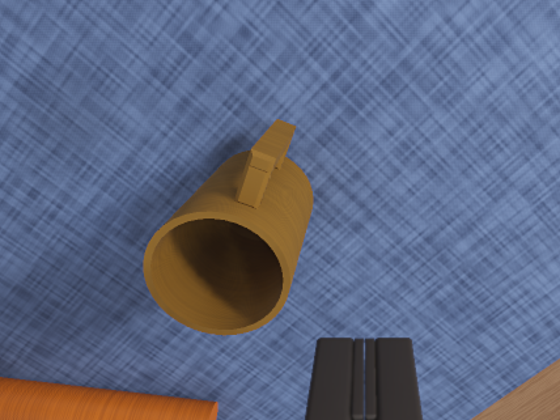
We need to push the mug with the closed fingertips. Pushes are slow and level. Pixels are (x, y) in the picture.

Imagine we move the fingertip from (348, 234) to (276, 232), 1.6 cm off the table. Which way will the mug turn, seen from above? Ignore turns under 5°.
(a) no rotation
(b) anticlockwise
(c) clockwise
c
